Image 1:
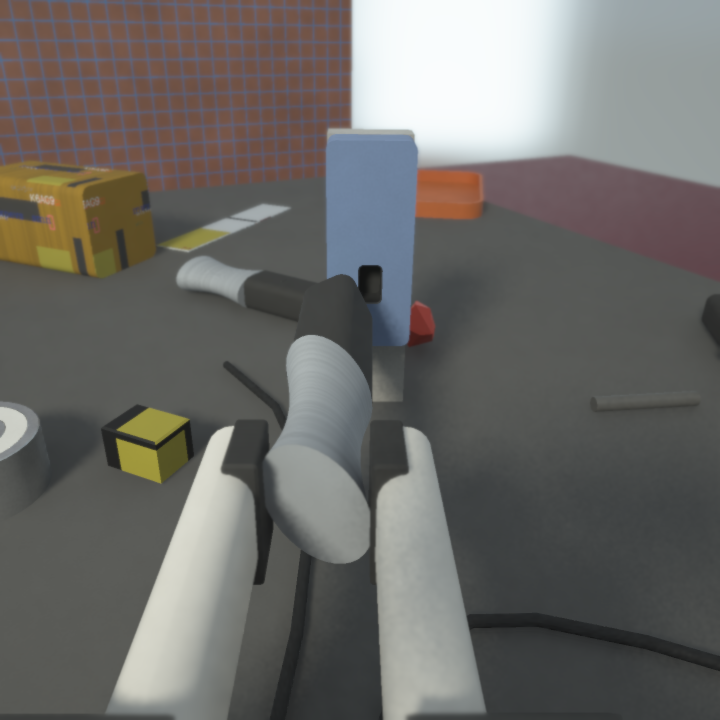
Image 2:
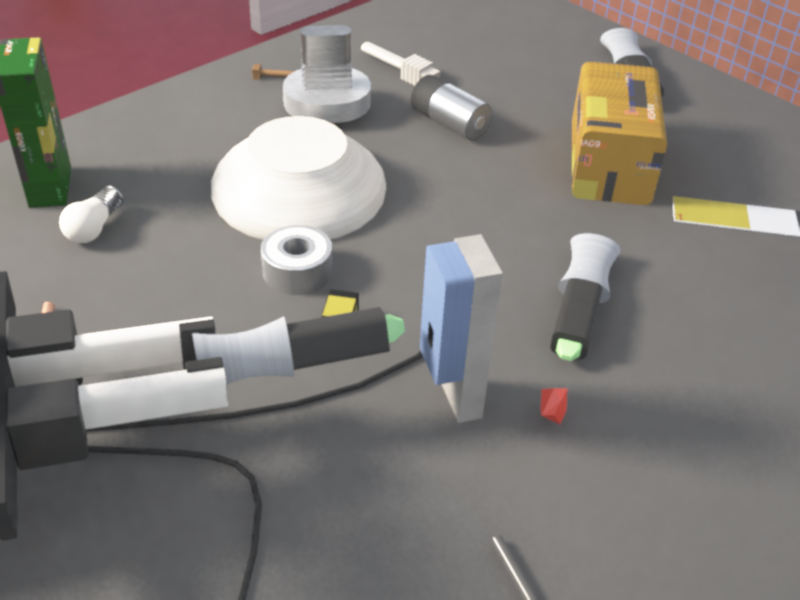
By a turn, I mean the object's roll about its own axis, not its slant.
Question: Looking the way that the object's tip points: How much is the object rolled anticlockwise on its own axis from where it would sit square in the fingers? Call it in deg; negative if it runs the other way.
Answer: 25
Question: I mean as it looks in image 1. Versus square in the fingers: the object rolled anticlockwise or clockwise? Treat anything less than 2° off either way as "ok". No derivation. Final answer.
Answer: anticlockwise
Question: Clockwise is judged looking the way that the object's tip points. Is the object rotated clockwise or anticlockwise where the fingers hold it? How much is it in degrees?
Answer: anticlockwise, 25°
